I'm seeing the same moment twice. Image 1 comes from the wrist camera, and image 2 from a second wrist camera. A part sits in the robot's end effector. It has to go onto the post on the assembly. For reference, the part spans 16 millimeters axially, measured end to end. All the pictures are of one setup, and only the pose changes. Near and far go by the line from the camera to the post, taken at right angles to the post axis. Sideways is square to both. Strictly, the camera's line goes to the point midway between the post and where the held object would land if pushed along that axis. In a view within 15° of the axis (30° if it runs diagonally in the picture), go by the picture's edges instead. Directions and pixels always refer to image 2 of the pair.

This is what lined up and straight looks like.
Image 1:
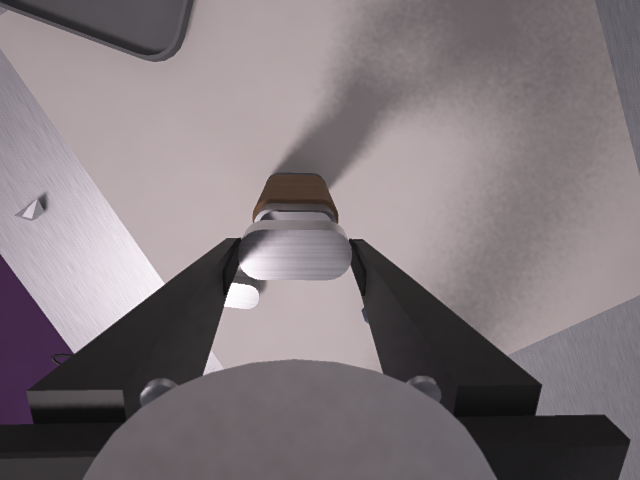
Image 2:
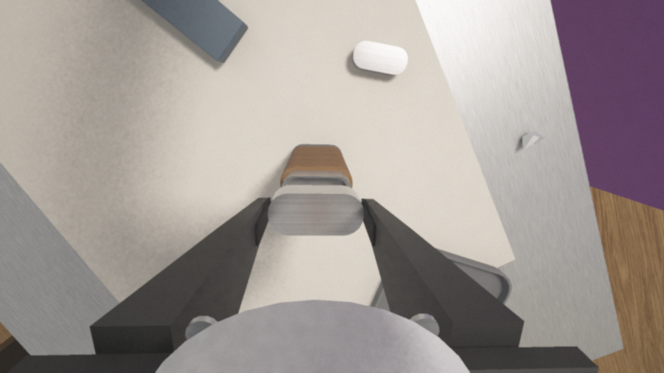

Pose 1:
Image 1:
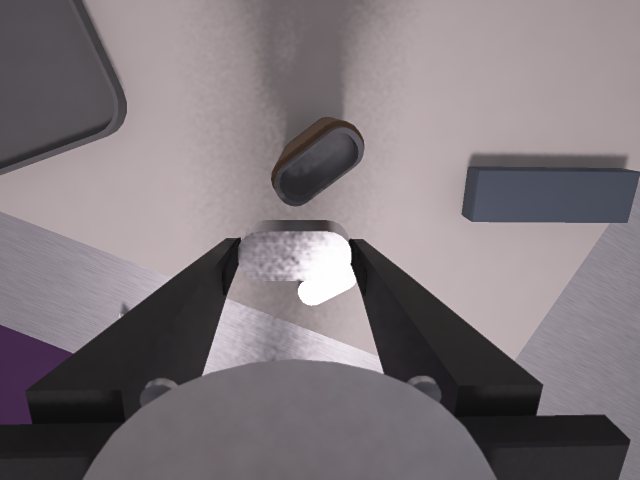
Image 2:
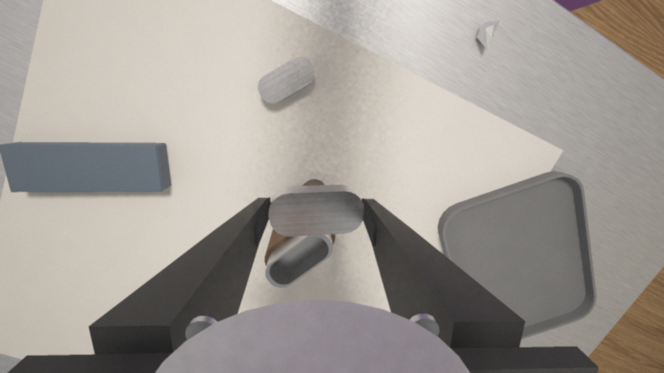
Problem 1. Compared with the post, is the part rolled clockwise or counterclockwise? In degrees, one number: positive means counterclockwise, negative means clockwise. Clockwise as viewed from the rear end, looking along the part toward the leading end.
-36.4

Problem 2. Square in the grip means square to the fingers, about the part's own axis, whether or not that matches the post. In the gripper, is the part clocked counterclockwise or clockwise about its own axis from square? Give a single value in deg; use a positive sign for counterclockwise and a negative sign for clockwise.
2.0

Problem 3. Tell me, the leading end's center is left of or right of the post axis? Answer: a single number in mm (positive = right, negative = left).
8

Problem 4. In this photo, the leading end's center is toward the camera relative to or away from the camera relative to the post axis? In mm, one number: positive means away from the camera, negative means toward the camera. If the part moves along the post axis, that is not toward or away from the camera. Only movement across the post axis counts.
-33

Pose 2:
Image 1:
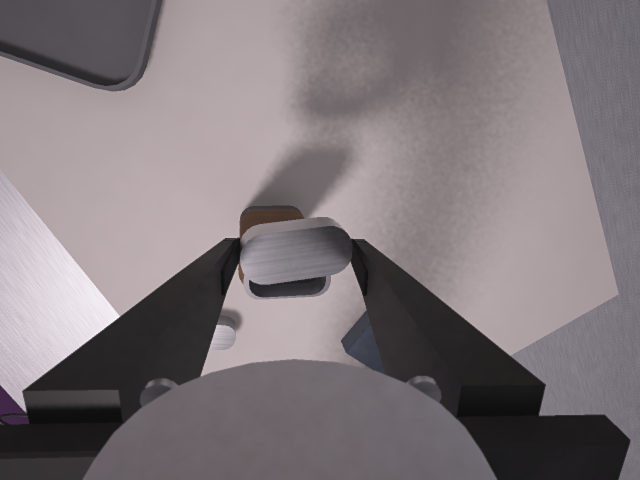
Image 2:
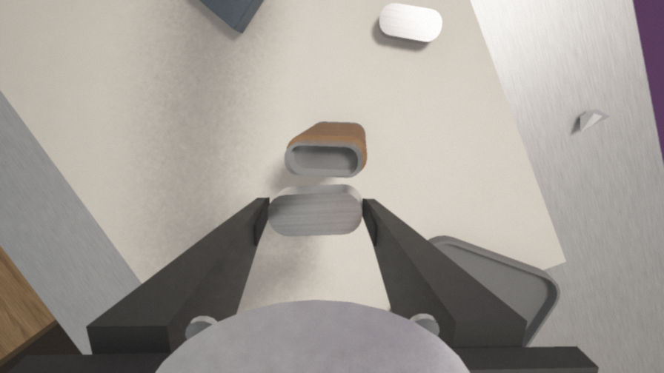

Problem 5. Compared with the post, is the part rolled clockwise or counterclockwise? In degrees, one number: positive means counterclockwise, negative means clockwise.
5.8

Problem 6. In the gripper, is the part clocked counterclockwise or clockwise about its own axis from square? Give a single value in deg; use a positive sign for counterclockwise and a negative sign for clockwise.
5.8

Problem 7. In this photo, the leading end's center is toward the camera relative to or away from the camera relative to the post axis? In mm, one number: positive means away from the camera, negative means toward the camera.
21

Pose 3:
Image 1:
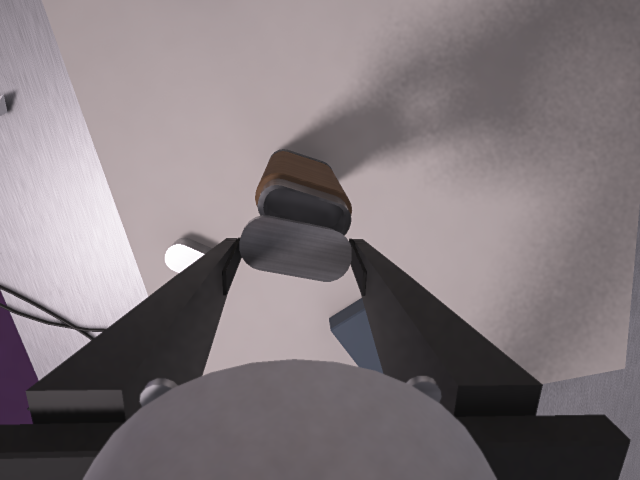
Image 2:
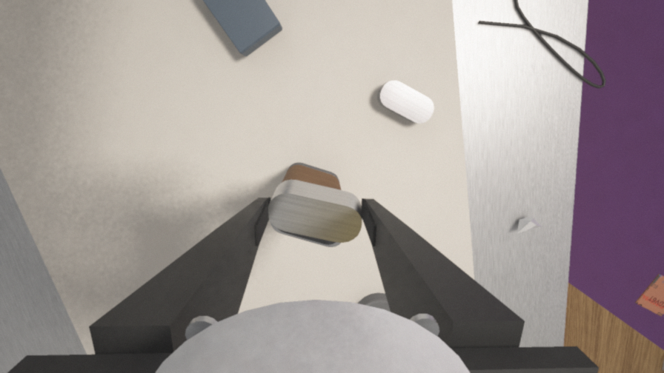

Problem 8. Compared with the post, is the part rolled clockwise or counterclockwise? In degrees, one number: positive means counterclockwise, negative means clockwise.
5.1

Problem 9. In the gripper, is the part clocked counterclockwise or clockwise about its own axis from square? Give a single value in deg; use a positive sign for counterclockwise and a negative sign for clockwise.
-11.0

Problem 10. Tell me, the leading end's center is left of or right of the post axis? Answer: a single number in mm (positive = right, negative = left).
4

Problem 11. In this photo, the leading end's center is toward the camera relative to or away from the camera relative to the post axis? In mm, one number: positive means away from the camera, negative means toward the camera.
-14
